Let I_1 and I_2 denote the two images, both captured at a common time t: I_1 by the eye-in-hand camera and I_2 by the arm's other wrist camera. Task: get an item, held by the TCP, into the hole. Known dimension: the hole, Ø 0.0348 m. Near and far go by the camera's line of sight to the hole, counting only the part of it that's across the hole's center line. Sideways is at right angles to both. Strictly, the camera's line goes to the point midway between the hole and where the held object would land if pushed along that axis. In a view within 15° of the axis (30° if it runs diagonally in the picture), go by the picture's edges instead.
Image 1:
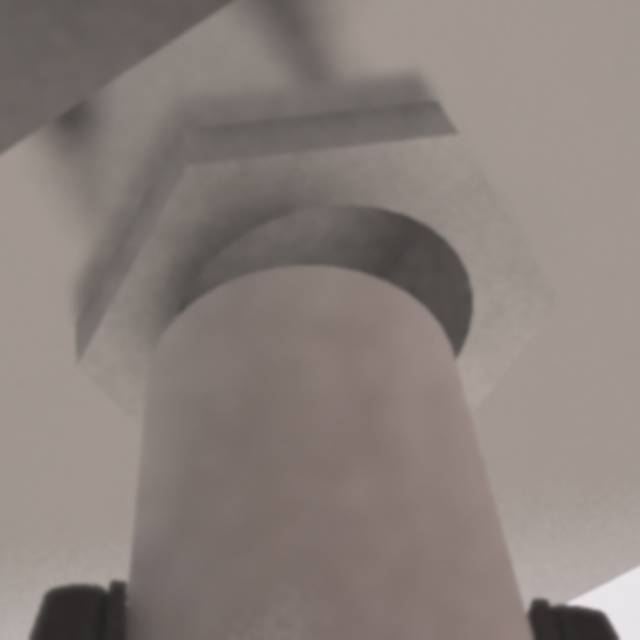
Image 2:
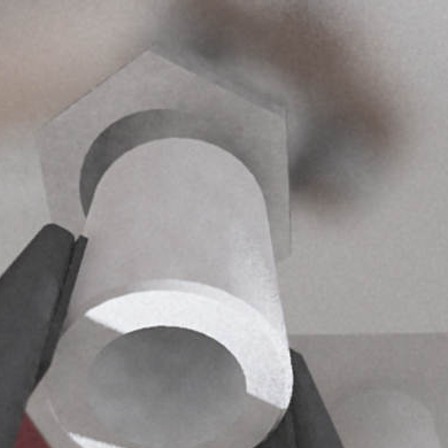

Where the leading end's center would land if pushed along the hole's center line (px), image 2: [185, 205]
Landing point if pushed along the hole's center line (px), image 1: [287, 339]
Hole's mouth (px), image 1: [325, 332]
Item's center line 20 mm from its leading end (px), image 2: [175, 276]
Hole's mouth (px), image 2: [164, 196]
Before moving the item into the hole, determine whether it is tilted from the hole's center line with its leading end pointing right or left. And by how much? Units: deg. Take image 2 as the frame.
8° left
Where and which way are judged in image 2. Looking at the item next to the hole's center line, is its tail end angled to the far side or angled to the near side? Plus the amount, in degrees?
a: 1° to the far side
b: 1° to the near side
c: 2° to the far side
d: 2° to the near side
c
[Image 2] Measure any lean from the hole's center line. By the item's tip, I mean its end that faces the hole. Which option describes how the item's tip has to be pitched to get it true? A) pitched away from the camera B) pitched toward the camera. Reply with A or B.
A
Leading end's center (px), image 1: [301, 390]
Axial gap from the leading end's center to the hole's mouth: 8.4 mm
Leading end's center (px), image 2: [179, 221]
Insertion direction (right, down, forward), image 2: [0.11, -0.45, 0.89]
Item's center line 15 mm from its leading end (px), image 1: [311, 500]
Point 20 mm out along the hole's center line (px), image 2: [145, 236]
